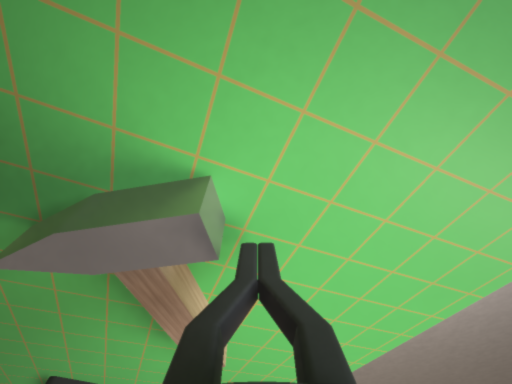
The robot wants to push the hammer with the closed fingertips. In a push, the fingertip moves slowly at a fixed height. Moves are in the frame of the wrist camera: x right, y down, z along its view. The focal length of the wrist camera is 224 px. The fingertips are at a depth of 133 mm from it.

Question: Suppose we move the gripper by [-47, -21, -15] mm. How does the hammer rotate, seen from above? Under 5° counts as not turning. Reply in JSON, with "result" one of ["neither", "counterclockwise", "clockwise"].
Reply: {"result": "counterclockwise"}

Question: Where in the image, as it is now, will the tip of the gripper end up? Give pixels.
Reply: [169, 223]

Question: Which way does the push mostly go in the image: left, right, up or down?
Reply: left

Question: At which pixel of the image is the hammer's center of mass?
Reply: [134, 238]
